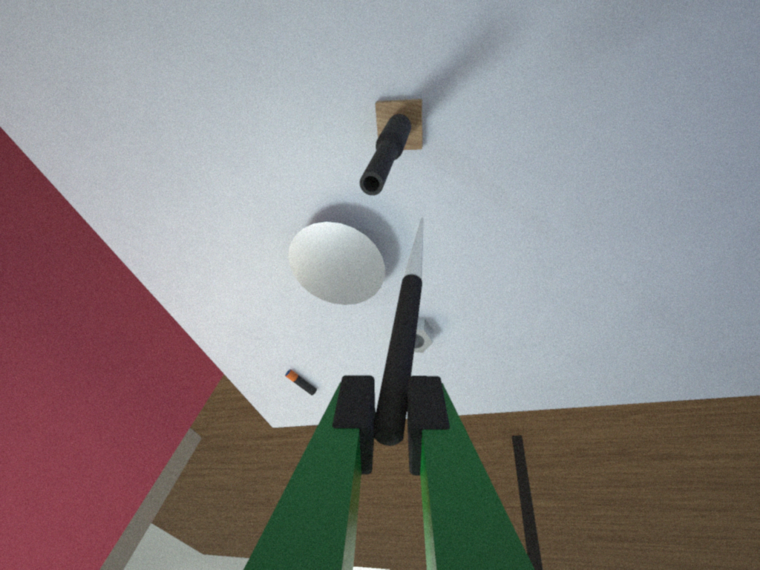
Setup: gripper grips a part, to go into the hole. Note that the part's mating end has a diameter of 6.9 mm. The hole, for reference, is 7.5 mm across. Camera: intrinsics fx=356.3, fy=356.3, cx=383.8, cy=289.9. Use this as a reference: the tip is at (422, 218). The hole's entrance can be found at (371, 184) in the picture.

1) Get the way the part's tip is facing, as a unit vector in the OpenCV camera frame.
[0.16, -0.61, 0.78]

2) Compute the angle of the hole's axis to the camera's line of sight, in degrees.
24 deg

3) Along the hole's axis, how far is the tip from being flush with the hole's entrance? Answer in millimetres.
3.1 mm

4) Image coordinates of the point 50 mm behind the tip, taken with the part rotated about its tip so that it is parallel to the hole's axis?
(412, 282)

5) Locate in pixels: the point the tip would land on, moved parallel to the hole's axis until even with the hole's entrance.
(422, 215)

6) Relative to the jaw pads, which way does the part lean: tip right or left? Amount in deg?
right, 8 deg

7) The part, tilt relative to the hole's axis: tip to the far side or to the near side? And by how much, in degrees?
0 deg

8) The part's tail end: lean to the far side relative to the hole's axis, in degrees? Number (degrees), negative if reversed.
0

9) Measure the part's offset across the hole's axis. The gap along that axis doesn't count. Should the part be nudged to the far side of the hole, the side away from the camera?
No

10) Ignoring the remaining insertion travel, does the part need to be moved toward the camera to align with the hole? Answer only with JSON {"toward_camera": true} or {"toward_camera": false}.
{"toward_camera": true}
